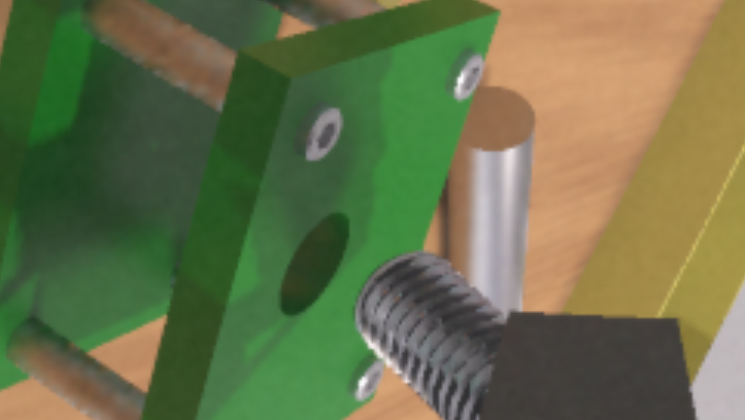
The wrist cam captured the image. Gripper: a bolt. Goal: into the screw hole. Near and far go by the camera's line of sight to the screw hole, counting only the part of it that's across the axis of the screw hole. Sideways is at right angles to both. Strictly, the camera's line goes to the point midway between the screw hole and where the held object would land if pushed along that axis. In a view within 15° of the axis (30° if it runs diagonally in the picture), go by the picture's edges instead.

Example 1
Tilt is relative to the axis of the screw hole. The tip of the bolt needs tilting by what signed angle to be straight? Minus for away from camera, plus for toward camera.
+27°
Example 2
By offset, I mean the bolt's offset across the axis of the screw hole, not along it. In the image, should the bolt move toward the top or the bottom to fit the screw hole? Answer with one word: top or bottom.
bottom
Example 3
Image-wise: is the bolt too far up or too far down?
Too far up
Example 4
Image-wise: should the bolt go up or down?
Down
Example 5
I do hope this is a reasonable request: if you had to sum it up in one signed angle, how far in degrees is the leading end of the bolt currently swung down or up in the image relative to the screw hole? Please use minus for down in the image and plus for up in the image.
+12°
